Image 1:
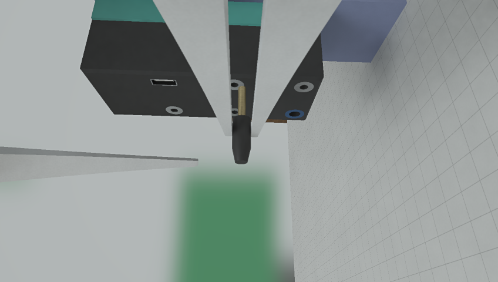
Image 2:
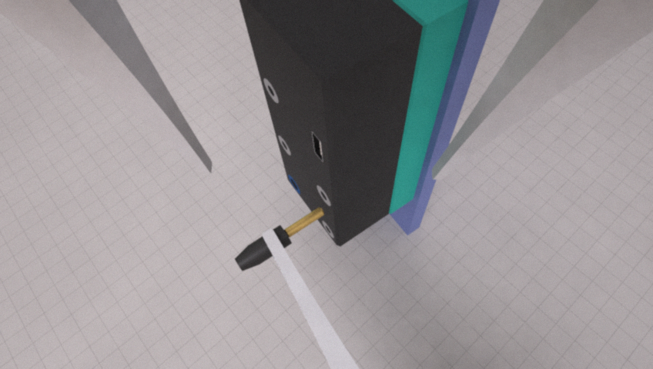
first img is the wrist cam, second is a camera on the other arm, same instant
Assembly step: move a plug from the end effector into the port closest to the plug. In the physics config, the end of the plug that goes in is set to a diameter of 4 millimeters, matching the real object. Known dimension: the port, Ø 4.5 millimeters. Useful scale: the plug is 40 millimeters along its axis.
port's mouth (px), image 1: [234, 84]
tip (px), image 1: [242, 87]
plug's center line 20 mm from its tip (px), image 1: [241, 122]
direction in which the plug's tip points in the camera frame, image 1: [0.00, -0.93, 0.38]
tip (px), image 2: [322, 210]
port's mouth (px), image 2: [323, 195]
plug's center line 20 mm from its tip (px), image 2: [281, 236]
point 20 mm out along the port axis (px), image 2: [282, 221]
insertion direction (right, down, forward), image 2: [0.82, -0.52, 0.25]
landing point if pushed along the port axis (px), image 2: [329, 206]
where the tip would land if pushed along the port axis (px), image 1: [242, 81]
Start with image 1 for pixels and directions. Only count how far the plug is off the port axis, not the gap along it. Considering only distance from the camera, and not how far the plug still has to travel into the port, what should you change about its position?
Move it farther from the camera
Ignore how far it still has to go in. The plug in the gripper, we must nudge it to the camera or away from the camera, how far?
Away from the camera, 3.6 mm.
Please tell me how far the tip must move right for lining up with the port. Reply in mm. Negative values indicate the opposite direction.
-4.0
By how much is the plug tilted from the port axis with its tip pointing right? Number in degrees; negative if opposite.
-1
